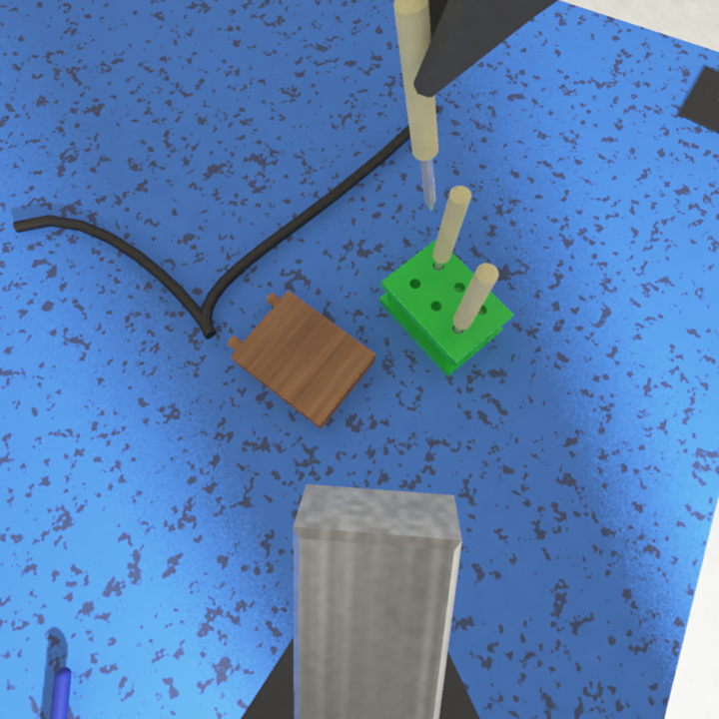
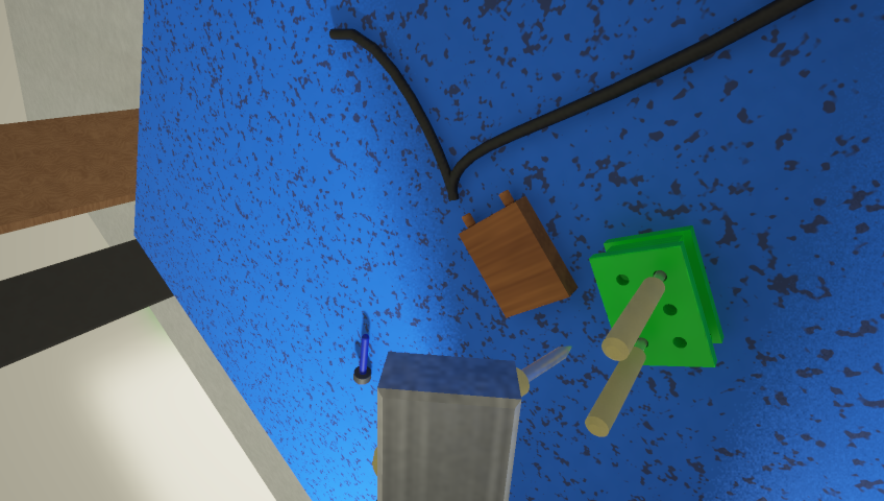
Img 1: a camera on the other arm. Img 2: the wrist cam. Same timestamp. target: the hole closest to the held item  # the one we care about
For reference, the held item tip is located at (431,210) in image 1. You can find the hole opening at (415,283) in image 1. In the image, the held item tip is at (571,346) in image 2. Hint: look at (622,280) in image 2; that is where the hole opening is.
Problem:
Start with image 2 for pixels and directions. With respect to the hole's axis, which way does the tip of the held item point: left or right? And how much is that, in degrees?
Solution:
right, 9°
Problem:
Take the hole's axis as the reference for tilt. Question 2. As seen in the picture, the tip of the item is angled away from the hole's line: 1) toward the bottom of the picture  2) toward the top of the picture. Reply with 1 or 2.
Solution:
1
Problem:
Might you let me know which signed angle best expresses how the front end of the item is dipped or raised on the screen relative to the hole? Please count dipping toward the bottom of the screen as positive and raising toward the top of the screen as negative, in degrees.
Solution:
+8°
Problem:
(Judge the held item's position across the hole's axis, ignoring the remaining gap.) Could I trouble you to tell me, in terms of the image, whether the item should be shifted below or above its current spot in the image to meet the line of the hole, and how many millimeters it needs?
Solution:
Below, 2.3 mm
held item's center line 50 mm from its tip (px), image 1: (421,109)
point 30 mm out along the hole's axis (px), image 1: (421,256)
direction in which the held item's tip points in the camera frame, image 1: [0.19, 0.37, 0.91]
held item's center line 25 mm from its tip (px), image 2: (531,372)
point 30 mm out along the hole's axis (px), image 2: (600,308)
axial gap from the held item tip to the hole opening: 64.2 mm
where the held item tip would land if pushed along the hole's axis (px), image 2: (624,276)
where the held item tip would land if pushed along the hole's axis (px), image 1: (415,279)
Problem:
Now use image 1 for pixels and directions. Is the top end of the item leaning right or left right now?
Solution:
Left
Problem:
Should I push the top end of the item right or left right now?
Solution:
Right
